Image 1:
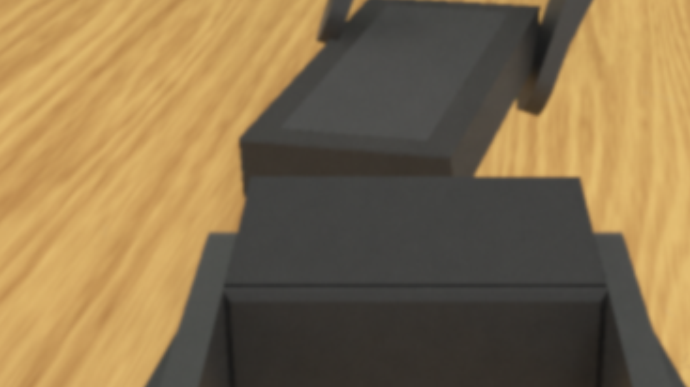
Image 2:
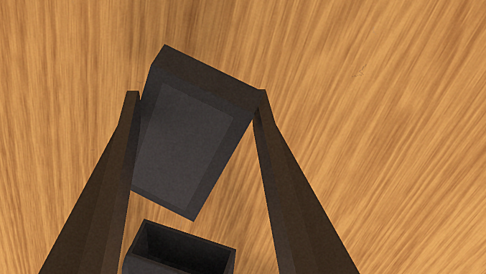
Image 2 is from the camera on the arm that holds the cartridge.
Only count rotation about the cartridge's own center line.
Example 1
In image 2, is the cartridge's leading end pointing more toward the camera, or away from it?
away
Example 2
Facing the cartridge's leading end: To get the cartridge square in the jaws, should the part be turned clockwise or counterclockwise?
clockwise
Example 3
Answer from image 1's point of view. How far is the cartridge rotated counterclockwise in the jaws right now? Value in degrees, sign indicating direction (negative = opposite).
23
